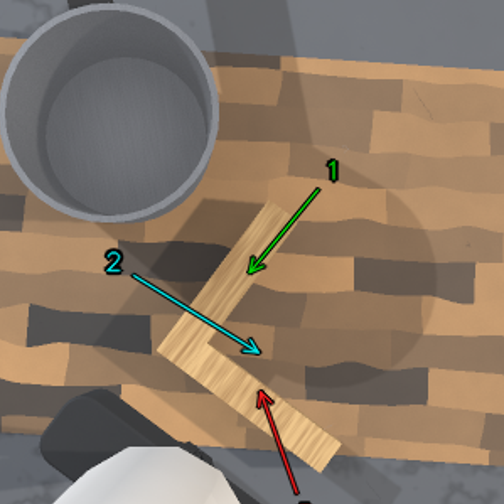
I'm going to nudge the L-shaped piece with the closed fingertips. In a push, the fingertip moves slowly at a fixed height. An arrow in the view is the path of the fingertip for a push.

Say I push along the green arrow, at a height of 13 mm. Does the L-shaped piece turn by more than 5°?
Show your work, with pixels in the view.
The push goes from (318, 189) to (249, 272).
In the view, it goes mostly down.
The center of mass is at (244, 342).
The push's line passes left of the center of mass.
Pushing down, left of the center of mass, turns it counterclockwise.
Answer: Yes.
